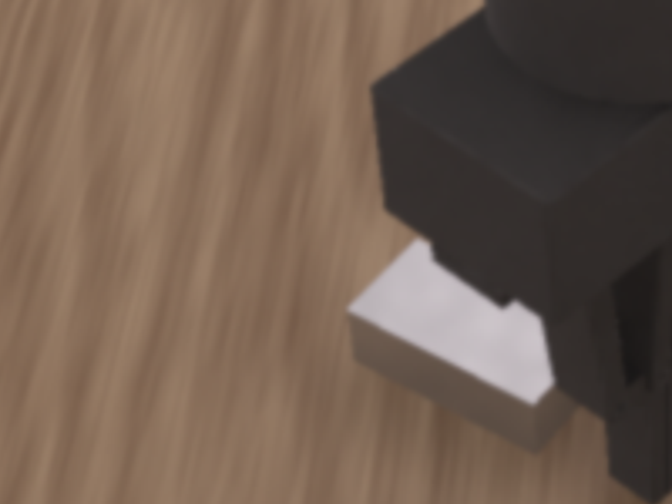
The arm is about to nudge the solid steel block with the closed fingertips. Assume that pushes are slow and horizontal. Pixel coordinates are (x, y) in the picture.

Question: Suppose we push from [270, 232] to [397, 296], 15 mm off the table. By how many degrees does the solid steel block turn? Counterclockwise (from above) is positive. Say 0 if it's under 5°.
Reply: 0
